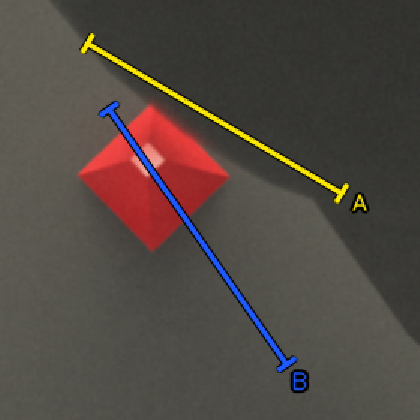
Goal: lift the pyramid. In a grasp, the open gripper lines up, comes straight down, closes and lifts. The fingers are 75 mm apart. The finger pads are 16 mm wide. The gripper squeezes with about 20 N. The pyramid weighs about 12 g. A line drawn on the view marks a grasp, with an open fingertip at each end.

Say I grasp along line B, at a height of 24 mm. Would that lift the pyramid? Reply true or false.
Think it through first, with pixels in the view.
Open fingertips: (109, 108) and (286, 364)
Way in: clear.
The fingers overlap it by 14 mm from their tips.
Width at the pads: 13 mm
Once gripped, the pads press on it about 20° from head-on.
Weight: about 12 g
Center of mass: (152, 171), 0 mm horizontally from the middle of where it's gripped
The pads can hold that.
Answer: true
